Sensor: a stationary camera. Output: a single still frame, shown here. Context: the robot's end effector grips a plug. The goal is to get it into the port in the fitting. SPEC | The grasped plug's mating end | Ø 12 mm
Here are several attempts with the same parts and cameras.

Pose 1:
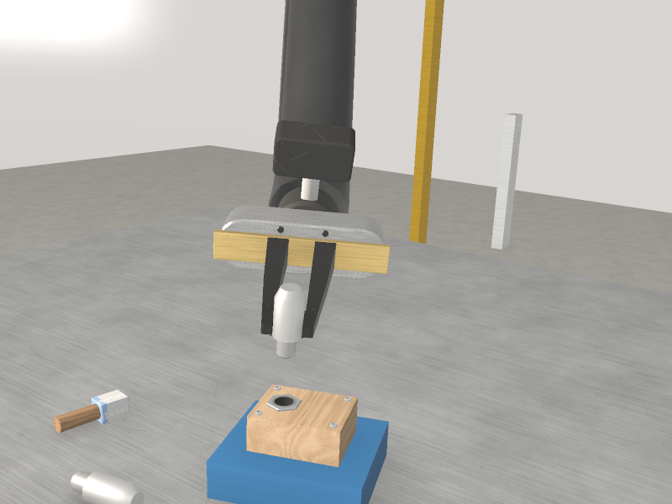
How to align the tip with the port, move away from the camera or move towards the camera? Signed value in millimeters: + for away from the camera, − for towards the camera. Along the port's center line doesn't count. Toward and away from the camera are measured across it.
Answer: -4
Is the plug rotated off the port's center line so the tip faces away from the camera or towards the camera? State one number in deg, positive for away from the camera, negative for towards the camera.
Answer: 7
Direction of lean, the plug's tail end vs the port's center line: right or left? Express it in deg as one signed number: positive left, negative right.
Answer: -2
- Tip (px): (285, 355)
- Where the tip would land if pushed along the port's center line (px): (284, 398)

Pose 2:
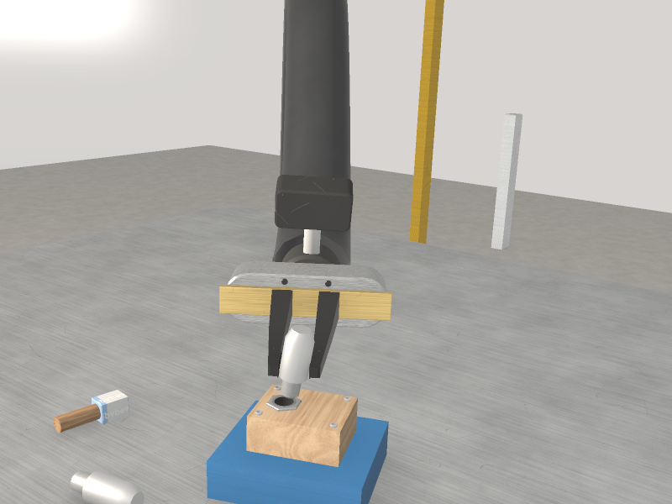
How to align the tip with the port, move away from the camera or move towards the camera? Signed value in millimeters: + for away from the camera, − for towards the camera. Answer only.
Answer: -4
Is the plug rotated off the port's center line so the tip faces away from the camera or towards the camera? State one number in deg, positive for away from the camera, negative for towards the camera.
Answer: 4
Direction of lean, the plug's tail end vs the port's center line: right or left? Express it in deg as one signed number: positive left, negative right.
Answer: -8
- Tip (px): (289, 395)
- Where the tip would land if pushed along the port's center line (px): (289, 398)
